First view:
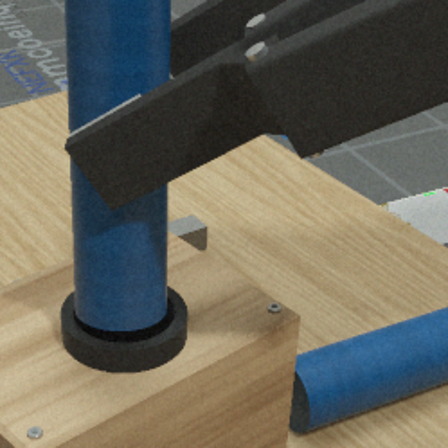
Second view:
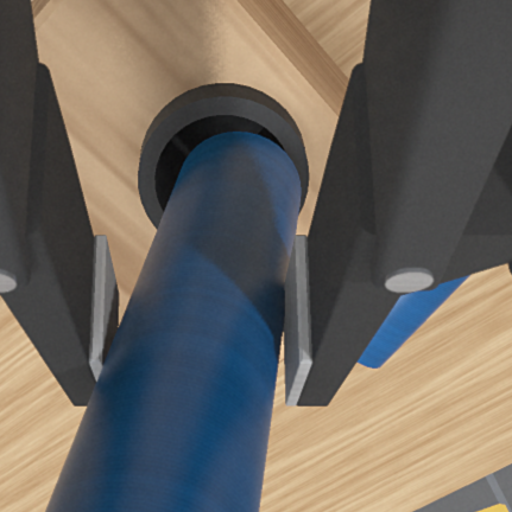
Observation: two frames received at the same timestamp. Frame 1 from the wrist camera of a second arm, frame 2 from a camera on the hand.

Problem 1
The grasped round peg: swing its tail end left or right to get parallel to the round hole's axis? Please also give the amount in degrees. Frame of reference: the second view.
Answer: 8° right

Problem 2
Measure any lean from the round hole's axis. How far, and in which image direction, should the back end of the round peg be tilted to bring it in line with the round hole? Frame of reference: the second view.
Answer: 8° to the right

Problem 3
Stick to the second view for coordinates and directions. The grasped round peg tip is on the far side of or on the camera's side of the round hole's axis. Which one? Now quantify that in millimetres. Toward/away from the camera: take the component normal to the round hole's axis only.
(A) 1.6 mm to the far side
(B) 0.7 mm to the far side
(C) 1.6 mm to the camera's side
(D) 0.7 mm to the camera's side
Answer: B

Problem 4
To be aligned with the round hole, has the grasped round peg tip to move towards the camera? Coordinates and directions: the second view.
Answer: Yes

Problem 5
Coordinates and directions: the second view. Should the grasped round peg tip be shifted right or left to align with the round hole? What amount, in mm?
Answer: 3.1 mm left
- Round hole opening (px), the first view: (124, 311)
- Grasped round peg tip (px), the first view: (121, 308)
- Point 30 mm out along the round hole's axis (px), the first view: (122, 217)
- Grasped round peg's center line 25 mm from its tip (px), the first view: (120, 223)
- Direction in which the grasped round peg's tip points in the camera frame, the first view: [-0.02, 0.86, 0.50]
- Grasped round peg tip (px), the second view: (239, 192)
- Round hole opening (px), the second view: (223, 182)
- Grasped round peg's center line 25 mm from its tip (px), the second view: (222, 253)
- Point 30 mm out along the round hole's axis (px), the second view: (225, 256)
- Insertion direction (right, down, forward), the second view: [0.01, -0.64, 0.77]
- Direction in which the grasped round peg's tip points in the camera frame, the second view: [0.15, -0.64, 0.75]
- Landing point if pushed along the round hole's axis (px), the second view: (238, 185)
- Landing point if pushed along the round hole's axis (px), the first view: (121, 318)

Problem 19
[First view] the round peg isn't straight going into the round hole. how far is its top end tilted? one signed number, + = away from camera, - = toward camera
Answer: +8°

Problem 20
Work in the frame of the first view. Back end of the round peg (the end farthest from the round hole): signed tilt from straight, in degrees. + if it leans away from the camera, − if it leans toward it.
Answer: 8°
